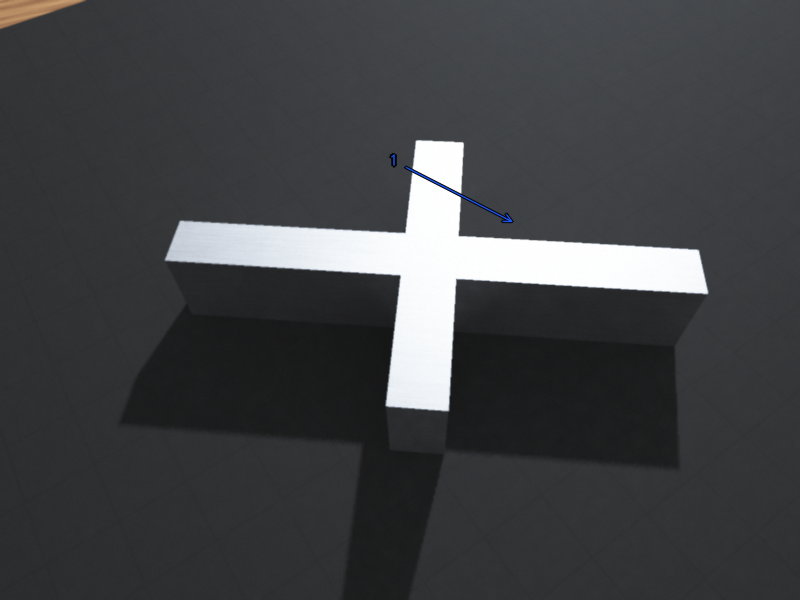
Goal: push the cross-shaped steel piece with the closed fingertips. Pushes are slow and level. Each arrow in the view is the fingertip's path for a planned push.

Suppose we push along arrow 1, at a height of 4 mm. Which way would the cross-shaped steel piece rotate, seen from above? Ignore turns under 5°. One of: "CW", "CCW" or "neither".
CW
